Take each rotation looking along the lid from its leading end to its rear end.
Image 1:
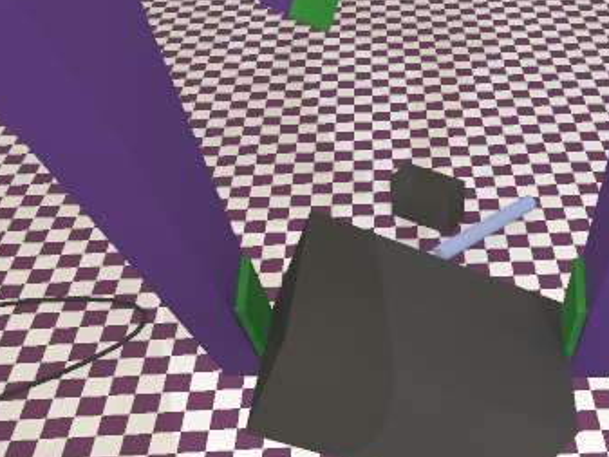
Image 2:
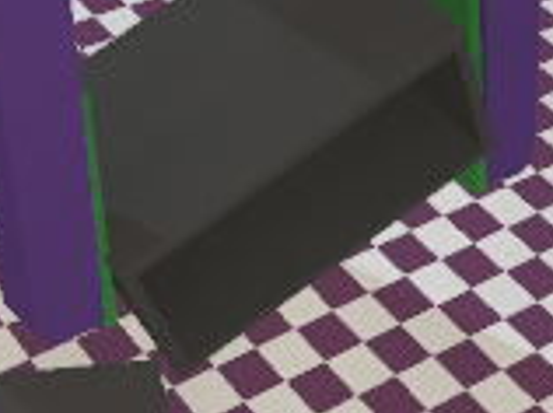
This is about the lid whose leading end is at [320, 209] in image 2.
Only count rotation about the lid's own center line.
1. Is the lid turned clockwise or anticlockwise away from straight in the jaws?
anticlockwise
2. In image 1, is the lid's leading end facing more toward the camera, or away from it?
away
